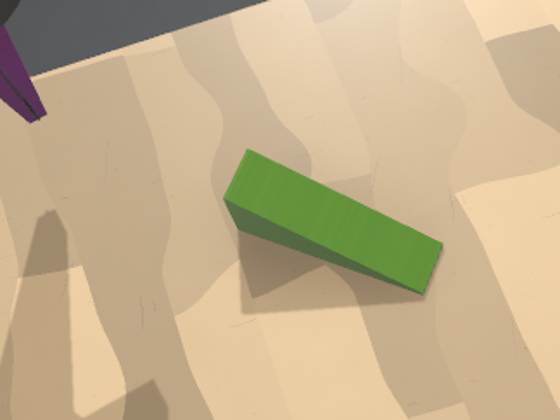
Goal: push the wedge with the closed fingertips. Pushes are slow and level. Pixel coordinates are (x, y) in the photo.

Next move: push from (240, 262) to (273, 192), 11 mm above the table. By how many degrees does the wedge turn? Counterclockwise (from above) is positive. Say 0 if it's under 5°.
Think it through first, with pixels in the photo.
In the photo, it goes mostly up.
The center of mass is at (310, 218).
The push's line passes left of the center of mass.
Pushing up, left of the center of mass, turns it clockwise.
Answer: -32
